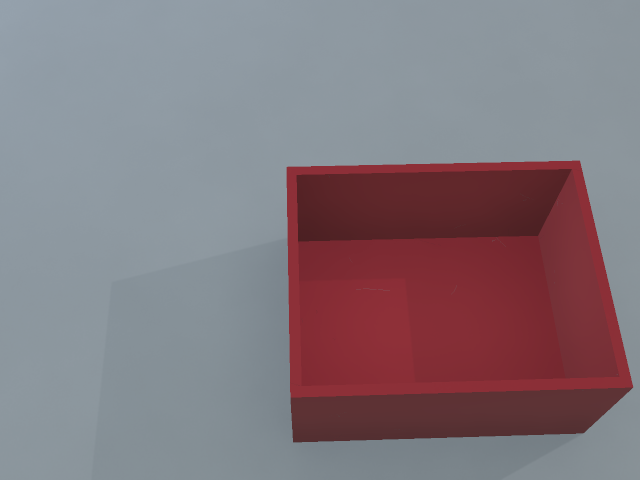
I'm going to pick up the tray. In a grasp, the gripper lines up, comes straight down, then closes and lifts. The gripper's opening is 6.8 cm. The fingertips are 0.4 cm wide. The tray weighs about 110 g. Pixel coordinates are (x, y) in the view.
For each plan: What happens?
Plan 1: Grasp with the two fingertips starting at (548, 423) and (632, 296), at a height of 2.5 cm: It slips out as the fingers close.
